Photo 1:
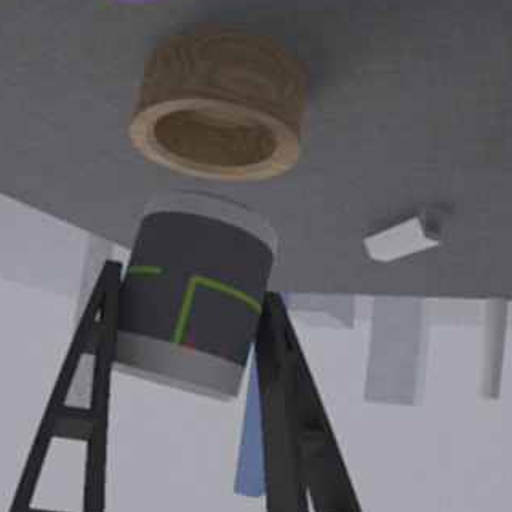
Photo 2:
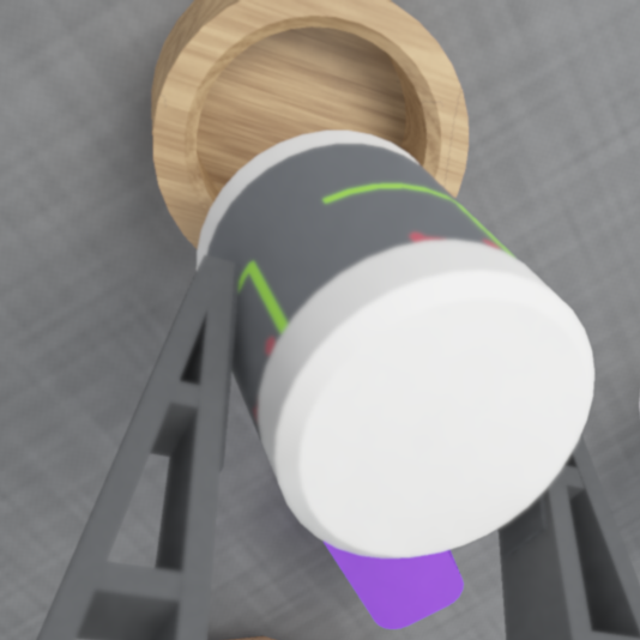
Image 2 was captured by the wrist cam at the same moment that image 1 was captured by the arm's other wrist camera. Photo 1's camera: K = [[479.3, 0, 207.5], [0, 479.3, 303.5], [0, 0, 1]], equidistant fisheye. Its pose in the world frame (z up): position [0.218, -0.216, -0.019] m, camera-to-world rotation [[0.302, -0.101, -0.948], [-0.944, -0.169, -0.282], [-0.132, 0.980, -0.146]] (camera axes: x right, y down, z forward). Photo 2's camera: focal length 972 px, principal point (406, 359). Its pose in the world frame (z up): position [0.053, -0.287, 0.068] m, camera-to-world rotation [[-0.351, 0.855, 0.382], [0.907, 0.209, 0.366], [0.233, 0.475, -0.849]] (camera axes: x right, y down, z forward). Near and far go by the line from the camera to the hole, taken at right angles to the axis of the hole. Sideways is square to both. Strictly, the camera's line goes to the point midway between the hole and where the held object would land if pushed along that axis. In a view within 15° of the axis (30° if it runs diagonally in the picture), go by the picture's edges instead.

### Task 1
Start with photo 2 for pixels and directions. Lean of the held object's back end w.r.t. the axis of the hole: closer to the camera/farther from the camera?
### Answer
farther

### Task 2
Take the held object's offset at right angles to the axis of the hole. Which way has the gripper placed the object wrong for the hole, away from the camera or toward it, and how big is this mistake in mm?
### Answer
Away from the camera, 5.0 mm.

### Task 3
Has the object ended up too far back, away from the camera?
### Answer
Yes

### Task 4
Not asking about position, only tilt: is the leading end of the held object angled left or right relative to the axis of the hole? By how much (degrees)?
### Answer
left, 5.6°

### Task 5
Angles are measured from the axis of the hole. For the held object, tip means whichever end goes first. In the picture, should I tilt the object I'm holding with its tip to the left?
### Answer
No
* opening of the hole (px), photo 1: (214, 145)
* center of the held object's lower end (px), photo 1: (213, 218)
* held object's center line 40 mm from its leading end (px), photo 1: (173, 360)
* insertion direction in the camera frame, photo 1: [0.13, -0.98, 0.15]
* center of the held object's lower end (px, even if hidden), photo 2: (322, 251)
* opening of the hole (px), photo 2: (316, 150)
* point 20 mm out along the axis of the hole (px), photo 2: (337, 190)
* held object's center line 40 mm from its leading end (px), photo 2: (425, 400)
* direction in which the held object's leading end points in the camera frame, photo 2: [-0.35, -0.51, 0.79]
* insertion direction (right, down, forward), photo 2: [-0.23, -0.48, 0.85]
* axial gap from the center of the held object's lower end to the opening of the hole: 26.0 mm
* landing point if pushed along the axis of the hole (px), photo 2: (297, 191)
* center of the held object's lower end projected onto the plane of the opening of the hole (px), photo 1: (225, 135)

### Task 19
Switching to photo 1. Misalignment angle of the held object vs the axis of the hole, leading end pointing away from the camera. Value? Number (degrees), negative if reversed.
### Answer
2.6

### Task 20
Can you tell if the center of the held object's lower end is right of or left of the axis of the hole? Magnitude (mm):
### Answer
right, 2.8 mm
